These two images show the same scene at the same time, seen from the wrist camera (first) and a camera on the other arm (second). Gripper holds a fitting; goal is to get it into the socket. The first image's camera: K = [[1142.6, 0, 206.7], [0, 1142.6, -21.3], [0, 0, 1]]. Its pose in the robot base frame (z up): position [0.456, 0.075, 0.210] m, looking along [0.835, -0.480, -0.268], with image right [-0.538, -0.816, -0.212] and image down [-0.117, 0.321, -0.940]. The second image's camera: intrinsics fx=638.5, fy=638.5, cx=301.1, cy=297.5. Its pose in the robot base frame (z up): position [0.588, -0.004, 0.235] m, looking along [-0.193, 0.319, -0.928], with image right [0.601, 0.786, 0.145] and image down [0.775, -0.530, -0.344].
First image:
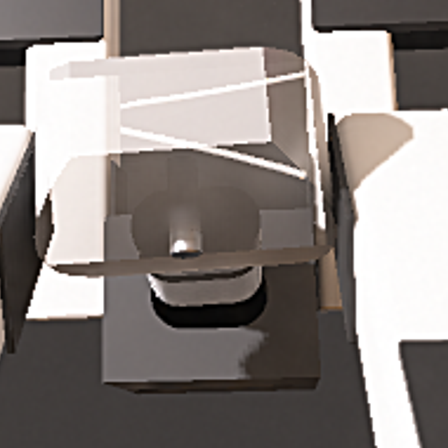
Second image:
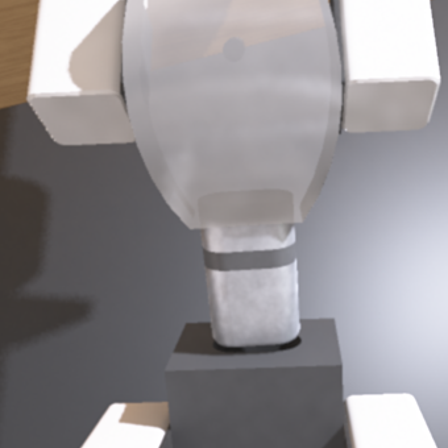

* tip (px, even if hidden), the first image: x=206, y=274
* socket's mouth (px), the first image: x=209, y=293
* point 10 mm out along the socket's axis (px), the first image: x=203, y=283
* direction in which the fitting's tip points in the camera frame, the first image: [0.05, 0.47, 0.88]
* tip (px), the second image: x=256, y=334
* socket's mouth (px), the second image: x=257, y=342
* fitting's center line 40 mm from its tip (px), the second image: x=234, y=67
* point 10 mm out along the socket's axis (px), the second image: x=253, y=283
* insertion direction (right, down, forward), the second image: [0.03, 0.95, 0.32]
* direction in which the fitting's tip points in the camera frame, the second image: [0.04, 0.91, 0.41]
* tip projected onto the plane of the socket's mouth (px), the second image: x=257, y=346
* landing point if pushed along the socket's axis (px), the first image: x=208, y=276

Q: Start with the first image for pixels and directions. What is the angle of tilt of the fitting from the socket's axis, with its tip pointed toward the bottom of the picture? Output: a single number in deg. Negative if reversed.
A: 6.1

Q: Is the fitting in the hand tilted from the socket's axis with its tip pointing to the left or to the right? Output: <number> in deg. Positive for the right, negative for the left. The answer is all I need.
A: -0.7

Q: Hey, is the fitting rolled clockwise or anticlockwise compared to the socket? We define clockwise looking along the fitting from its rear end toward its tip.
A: anticlockwise

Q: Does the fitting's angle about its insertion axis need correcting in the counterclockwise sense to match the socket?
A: No.

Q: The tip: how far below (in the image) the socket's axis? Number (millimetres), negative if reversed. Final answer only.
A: -2.0

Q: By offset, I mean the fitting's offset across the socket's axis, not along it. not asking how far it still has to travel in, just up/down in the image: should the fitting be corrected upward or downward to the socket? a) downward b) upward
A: a
